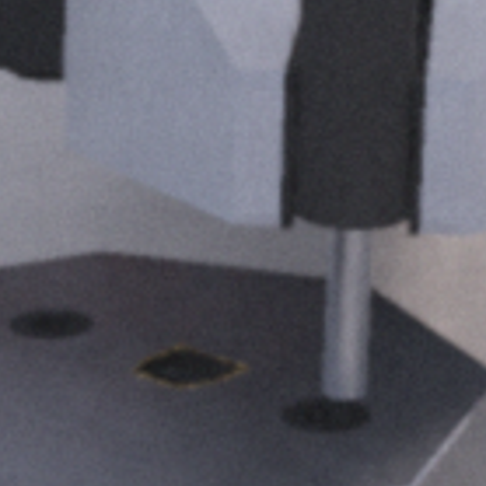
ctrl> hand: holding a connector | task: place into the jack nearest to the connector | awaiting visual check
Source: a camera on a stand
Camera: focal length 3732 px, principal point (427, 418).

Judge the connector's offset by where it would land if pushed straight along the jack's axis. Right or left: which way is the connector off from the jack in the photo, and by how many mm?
Right, 1.6 mm

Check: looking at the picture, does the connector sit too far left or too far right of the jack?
Too far right

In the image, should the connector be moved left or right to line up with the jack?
Left

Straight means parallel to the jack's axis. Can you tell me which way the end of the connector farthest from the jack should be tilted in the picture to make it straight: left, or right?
Left

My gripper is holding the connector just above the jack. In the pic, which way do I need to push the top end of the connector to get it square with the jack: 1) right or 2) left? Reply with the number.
2

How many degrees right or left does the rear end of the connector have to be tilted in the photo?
2° left.

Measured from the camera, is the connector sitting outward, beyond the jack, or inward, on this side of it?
Inward
